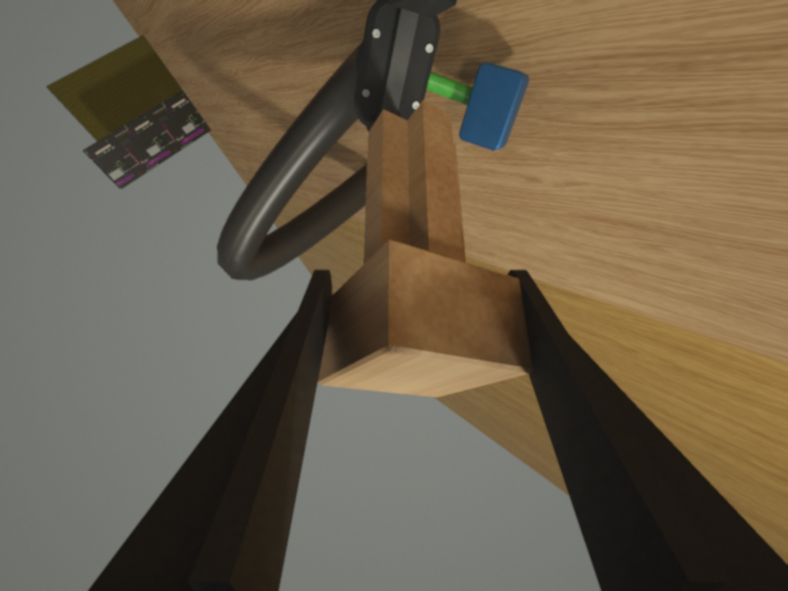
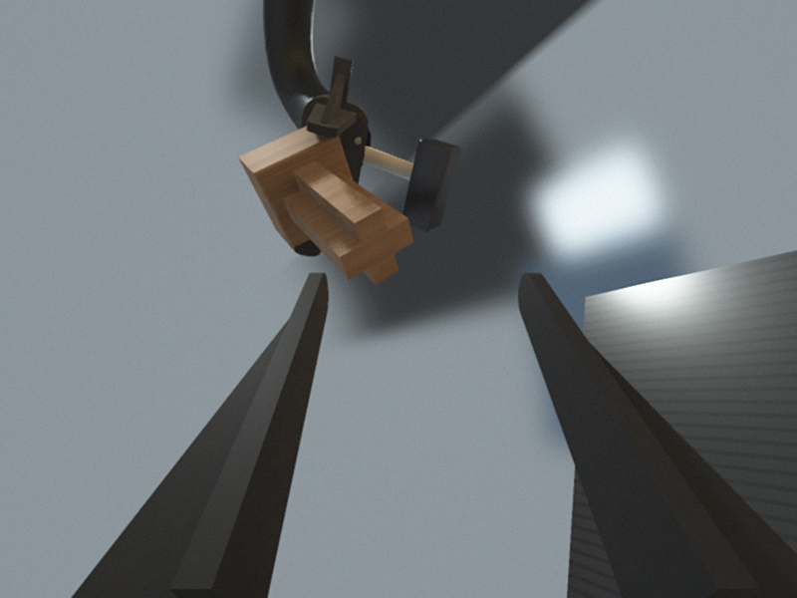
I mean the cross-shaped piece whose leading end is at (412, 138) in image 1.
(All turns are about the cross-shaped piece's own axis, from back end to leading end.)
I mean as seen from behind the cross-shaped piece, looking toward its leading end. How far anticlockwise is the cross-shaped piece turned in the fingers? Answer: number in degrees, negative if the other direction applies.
-29.6
